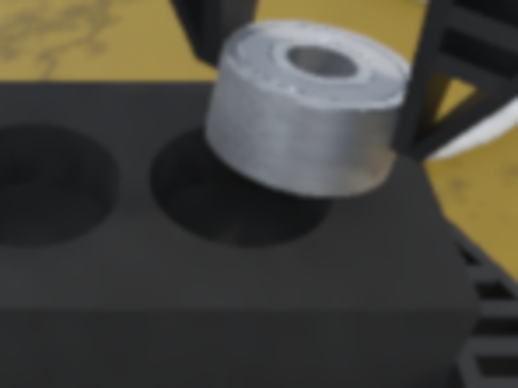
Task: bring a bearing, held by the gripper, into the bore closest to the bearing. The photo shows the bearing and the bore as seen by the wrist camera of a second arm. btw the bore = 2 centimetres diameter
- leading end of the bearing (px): (296, 142)
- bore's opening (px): (240, 181)
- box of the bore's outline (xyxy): [149, 124, 333, 247]
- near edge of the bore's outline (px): (225, 245)
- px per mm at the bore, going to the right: 9.3
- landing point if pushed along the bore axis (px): (288, 181)
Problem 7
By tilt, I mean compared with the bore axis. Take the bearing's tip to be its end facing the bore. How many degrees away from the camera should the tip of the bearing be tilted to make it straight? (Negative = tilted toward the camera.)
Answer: 10°
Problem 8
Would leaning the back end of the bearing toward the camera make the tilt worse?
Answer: No
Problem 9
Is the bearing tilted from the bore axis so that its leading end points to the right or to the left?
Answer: left
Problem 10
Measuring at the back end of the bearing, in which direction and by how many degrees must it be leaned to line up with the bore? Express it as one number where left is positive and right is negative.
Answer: +4°
